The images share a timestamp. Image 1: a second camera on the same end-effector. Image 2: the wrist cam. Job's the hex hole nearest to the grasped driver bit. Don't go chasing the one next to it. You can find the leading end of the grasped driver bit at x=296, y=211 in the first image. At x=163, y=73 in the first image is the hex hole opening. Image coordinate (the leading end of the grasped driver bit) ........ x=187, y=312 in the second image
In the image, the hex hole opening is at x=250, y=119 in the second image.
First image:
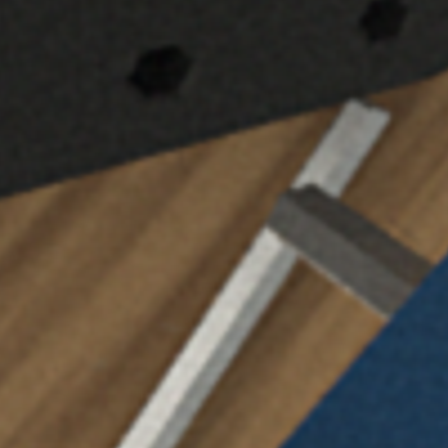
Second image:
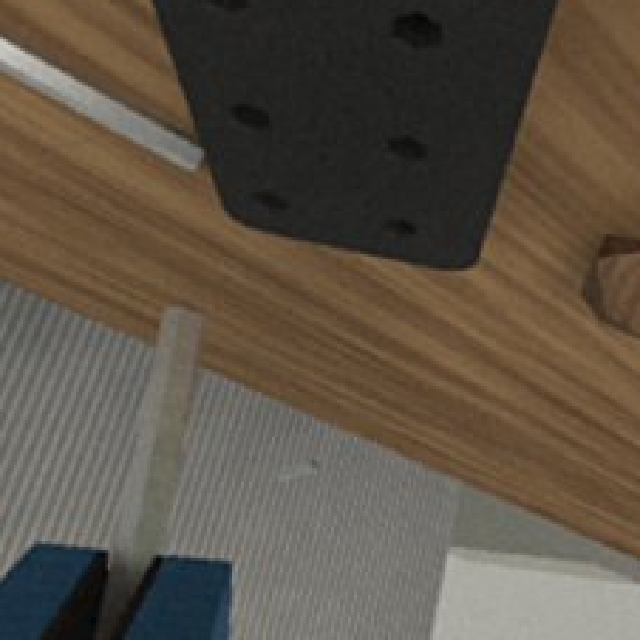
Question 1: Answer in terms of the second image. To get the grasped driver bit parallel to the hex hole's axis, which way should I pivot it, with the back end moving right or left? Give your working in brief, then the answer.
Tip at x=187, y=312
30 mm back along its center line: x=147, y=509
If it were straight, that would be at x=121, y=504
The difference has a component of 26.9 px right
At about 7.23 px/mm, that's 26.9 / 7.23 = 3.7 mm
Its back end leans asin(3.7 / 30) = 7° that way, so its tip points left
=> Left

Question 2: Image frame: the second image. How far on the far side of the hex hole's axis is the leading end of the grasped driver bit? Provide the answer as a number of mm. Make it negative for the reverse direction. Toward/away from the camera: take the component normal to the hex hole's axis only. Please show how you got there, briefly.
The second image: tip at x=187, y=312, hex hole at x=250, y=119
The first image: tip at x=296, y=211, hex hole at x=163, y=73
Let g be the gap along the axis, d the offset away from the second image's camera, and s the offset to the right in the second image
s ≈ 0.4 mm
In the second image it looks 30.8 mm out along the axis: 0.85 g + 0.52 d = 30.8
In the first image it looks -0.2 mm across the axis (right is positive): 0.66 d + 0.75 s = -0.2
Solving: g = 36.7 mm, d = -0.8 mm
=> -0.8

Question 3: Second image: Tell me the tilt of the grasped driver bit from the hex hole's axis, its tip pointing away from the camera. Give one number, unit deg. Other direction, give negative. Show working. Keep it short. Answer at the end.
If it were straight, the grasped driver bit would be seen about 73° from end-on
It's seen about 73° from end-on
Its back end leans 73 - 73 = 0°
=> 0
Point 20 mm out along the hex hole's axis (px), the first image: x=234, y=145
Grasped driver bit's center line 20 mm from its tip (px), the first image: x=400, y=285
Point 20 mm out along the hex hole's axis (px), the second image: x=215, y=220
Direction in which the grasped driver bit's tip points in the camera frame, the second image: [0.11, -0.94, 0.33]
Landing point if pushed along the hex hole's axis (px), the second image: x=253, y=118
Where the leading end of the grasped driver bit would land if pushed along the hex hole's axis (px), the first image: x=157, y=70

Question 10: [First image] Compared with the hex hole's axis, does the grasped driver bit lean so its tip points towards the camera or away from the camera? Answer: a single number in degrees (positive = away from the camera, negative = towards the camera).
+5
